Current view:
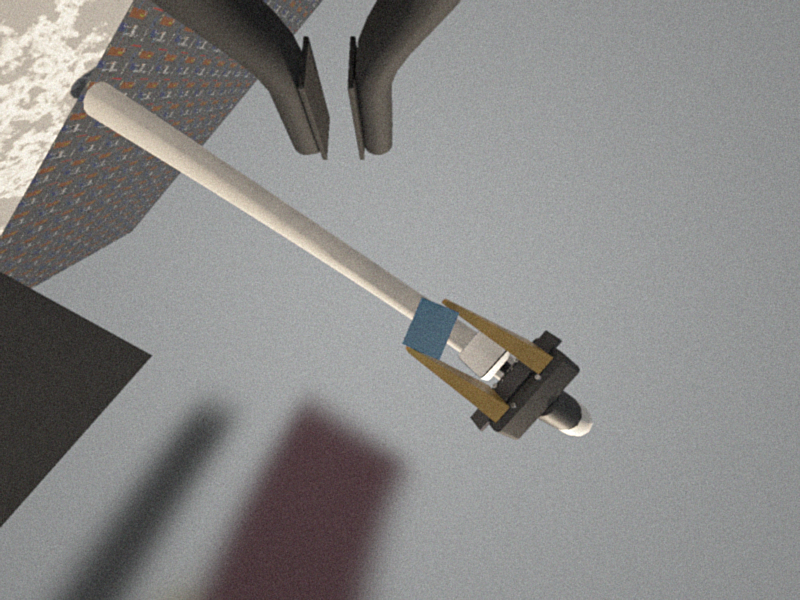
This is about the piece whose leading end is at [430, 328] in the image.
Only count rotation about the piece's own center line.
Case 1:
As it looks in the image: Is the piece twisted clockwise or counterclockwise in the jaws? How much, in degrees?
Counterclockwise, 16°

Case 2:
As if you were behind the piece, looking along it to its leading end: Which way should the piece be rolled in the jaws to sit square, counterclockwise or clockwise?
Counterclockwise
